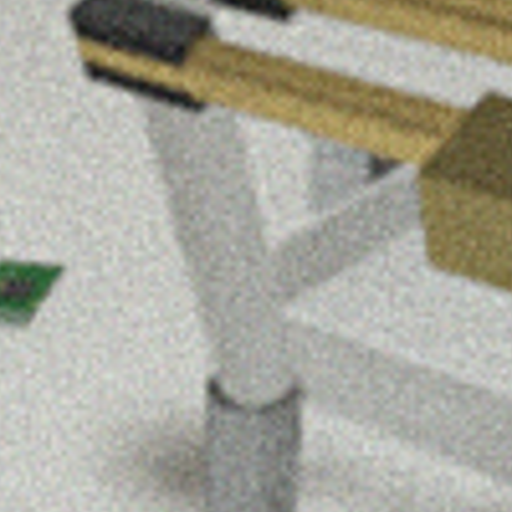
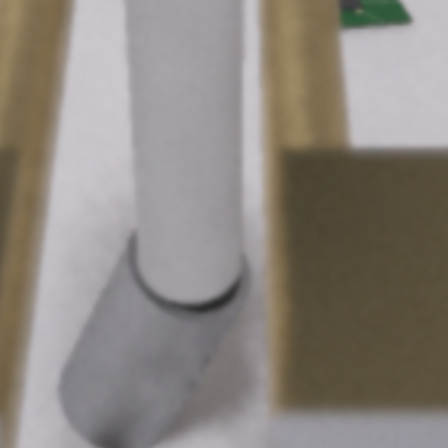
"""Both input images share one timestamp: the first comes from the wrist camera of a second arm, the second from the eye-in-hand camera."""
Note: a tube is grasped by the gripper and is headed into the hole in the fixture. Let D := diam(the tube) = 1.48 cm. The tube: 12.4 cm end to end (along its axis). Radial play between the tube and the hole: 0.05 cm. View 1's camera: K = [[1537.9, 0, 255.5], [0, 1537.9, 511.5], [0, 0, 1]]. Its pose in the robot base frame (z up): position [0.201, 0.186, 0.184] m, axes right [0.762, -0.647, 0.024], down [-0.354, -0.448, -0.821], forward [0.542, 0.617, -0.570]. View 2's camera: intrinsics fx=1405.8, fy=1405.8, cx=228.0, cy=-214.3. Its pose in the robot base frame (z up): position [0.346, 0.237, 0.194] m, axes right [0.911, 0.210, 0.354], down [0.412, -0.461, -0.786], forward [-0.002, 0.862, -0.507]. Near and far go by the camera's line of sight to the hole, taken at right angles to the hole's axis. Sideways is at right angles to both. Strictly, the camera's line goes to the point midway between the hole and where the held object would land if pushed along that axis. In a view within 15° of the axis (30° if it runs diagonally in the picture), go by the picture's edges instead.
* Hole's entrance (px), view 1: (254, 387)
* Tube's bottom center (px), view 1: (257, 376)
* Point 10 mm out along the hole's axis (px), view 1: (255, 340)
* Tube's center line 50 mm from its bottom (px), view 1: (204, 172)
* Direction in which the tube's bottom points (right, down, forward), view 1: [0.18, 0.60, 0.78]
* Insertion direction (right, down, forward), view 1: [-0.02, 0.82, 0.57]
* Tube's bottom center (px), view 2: (190, 257)
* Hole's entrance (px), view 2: (190, 264)
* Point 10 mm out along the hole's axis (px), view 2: (214, 221)
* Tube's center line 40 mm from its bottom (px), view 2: (185, 53)
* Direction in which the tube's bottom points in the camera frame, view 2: [0.00, 0.83, 0.56]
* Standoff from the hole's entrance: 3 mm
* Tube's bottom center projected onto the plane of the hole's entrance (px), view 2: (182, 272)
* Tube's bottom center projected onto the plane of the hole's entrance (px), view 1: (257, 391)
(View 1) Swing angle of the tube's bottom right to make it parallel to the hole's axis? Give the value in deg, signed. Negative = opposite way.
-11.2
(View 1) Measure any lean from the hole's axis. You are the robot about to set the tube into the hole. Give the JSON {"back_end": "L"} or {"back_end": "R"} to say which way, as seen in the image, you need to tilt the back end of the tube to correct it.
{"back_end": "R"}
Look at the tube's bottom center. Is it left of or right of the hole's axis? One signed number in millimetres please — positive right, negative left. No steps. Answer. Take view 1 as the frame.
1
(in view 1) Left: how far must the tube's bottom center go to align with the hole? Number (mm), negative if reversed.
1
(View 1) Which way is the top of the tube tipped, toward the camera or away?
toward
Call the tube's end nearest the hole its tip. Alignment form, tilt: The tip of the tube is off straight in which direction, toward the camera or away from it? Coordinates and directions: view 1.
The tip is off straight by 17.6° away from the camera.
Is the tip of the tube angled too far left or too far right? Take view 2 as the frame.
Too far right
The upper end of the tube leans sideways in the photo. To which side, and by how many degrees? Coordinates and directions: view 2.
Left, 18.8°
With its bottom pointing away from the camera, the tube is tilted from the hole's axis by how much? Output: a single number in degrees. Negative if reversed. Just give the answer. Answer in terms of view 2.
9.0
